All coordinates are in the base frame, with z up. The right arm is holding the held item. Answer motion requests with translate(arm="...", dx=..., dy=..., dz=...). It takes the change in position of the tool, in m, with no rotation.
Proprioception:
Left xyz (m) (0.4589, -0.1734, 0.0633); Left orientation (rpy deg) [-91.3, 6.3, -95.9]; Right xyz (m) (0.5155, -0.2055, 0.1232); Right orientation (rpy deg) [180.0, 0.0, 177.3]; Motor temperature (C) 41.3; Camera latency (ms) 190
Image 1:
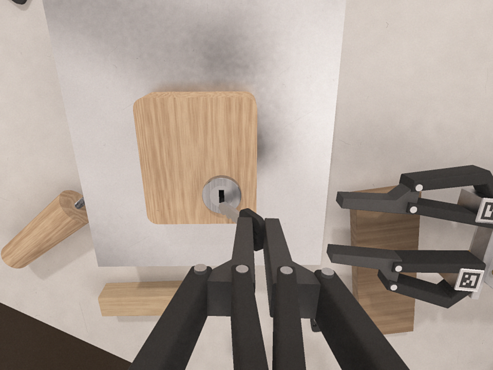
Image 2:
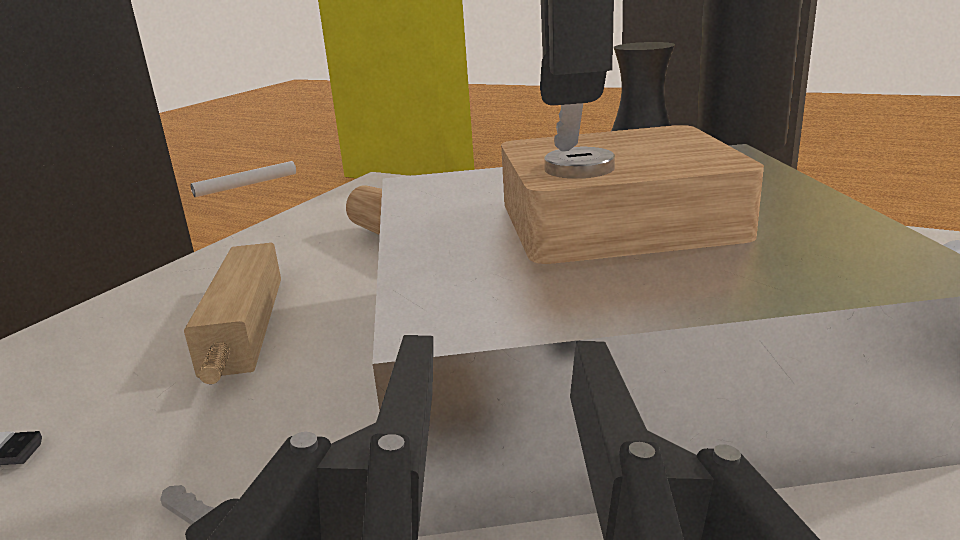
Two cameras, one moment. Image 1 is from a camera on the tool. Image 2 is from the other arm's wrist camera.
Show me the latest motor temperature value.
41.3 C
